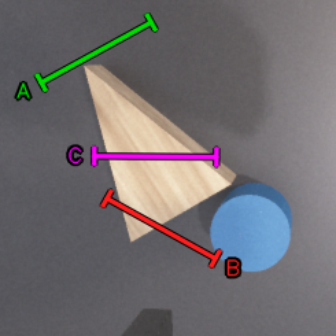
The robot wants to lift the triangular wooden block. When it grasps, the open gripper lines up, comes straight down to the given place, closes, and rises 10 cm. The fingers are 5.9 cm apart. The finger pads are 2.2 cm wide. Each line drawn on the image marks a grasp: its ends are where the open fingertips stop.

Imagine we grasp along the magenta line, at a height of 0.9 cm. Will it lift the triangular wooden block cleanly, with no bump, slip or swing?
No
